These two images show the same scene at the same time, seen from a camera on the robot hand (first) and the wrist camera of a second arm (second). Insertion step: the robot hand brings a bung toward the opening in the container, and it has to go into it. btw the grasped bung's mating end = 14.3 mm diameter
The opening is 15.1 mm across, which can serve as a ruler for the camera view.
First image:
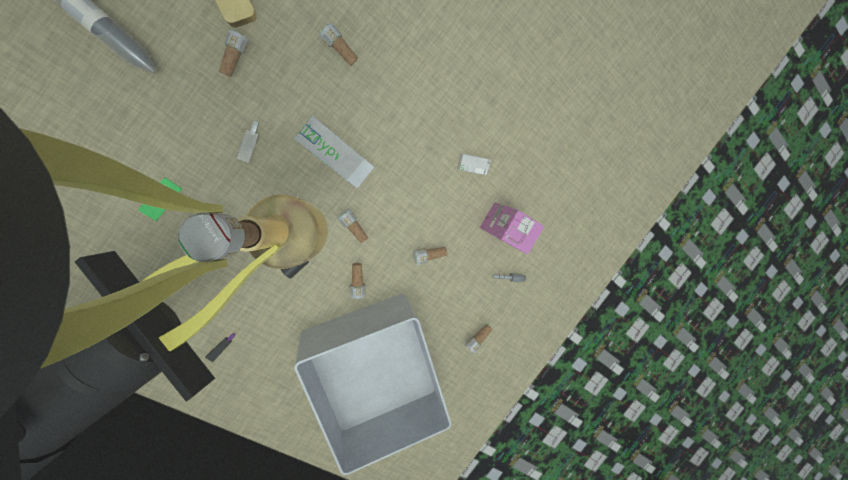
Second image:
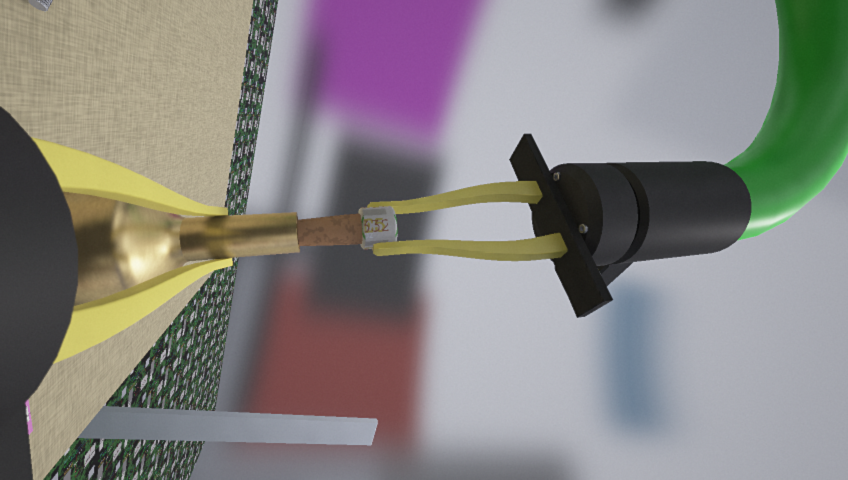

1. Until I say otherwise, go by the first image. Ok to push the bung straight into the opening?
Yes. It's lined up and straight, so push it straight in.
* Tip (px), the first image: (247, 234)
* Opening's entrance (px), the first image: (246, 233)
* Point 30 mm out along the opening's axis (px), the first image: (219, 235)
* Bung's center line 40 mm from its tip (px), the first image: (208, 236)
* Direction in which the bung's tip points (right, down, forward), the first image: [-0.09, -0.01, 1.00]
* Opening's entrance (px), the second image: (298, 232)
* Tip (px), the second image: (298, 232)
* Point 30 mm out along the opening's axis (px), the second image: (364, 227)
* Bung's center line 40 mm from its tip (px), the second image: (385, 227)
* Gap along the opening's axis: 0.2 mm
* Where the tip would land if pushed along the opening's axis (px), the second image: (298, 232)
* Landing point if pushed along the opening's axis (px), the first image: (247, 234)
